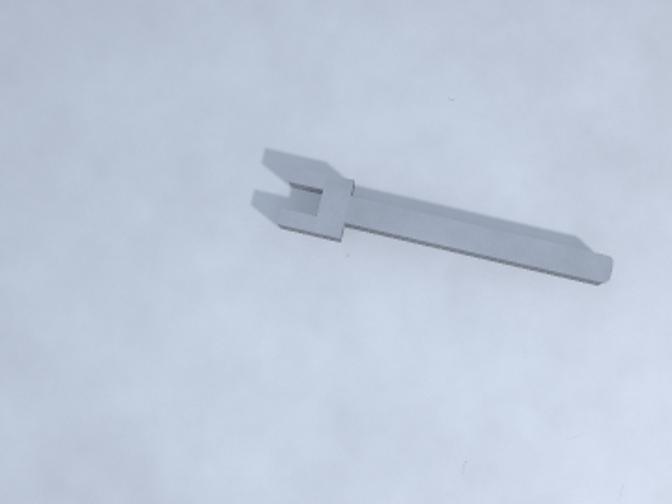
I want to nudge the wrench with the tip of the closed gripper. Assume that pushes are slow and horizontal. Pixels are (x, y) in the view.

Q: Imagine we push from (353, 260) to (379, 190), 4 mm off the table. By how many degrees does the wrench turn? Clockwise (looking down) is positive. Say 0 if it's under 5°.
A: 19
